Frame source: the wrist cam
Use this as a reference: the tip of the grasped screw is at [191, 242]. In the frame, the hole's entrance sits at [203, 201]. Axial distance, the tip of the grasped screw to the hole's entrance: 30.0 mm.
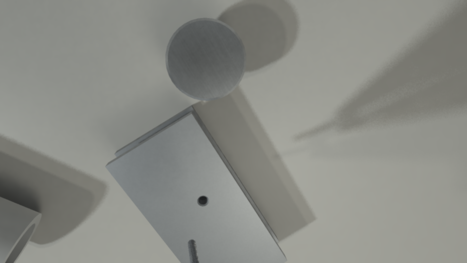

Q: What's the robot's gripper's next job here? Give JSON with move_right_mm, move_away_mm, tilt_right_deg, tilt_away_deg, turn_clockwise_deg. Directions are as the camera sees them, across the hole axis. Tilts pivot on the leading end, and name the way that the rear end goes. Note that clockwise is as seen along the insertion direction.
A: {"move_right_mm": 5.2, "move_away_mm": -1.3, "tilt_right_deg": -5, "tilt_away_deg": -2, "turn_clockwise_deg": 0}
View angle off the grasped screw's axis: 36 degrees
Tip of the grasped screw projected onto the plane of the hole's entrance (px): [191, 204]
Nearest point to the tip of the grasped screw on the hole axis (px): [205, 238]
